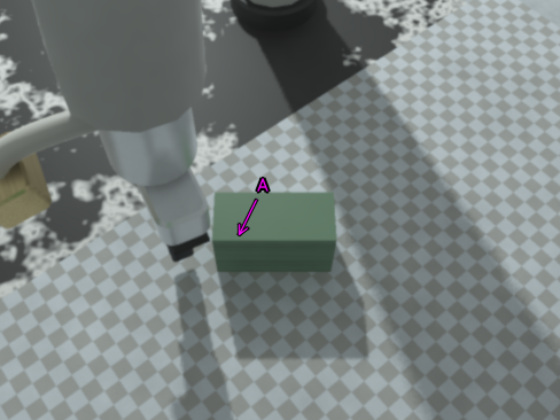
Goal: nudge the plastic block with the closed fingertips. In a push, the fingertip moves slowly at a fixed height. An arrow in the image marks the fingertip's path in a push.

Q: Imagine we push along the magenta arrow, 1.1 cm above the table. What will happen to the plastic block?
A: It slides, and turns counterclockwise by about 30° (seen from above).
